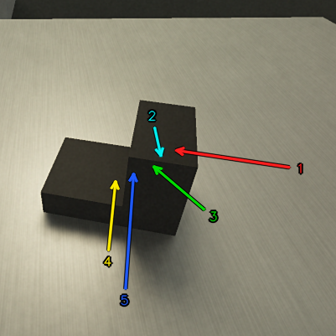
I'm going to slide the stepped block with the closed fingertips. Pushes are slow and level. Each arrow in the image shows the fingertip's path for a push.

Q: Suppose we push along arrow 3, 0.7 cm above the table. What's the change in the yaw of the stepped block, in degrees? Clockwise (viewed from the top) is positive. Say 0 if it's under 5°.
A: -21
